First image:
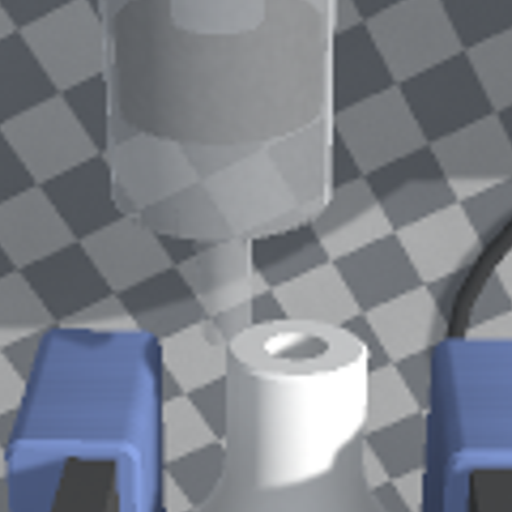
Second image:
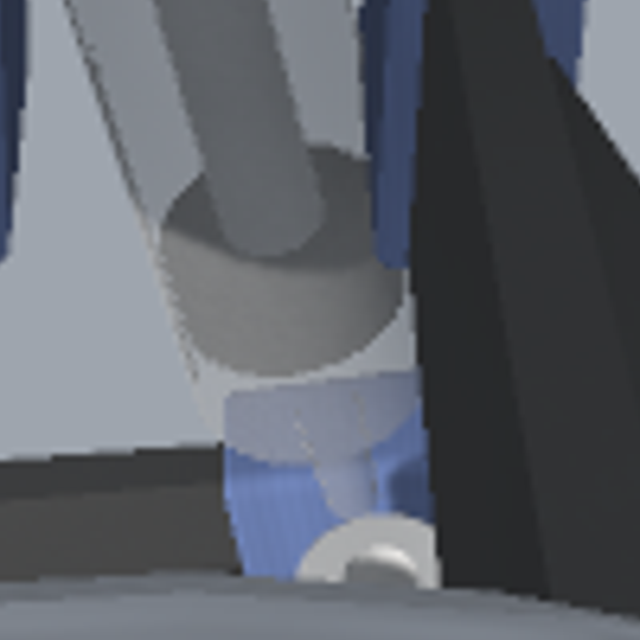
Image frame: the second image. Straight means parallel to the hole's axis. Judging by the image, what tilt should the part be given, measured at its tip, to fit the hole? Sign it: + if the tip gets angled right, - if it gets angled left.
-6°
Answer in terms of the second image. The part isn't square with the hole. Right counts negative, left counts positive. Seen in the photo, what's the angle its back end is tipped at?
6°
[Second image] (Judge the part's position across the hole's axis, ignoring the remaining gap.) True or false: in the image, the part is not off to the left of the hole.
False
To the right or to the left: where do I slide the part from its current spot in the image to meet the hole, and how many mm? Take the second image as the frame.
To the right, 1.1 mm
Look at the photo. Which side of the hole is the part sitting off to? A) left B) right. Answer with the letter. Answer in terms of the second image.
A
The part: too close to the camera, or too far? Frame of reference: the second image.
Too far
